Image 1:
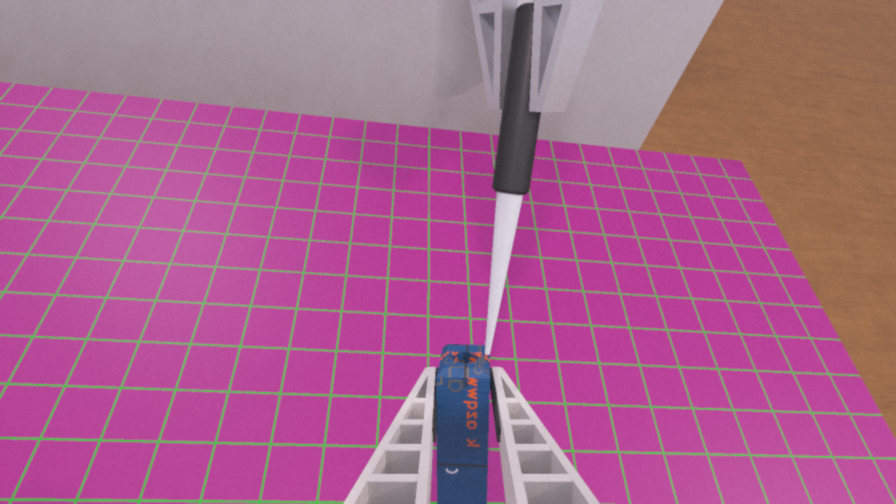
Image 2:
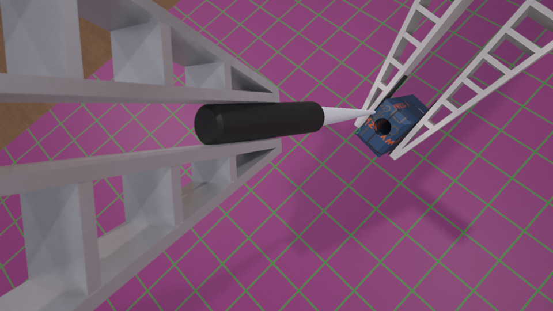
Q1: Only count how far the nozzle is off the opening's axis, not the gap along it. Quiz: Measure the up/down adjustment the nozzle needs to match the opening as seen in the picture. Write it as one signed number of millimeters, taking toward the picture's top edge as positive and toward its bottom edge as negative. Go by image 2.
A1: -7.5 mm
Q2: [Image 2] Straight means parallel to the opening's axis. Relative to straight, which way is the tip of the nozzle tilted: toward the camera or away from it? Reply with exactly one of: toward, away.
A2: toward
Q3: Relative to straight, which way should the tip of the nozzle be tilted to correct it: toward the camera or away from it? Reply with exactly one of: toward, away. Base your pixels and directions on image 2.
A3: away
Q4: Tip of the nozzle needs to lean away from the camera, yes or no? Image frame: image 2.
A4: Yes
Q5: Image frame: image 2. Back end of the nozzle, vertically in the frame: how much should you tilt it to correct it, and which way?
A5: 4°, down
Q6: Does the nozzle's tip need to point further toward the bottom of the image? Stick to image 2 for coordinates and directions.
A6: No
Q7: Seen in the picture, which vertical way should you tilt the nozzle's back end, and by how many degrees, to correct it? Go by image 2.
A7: Down, 4°
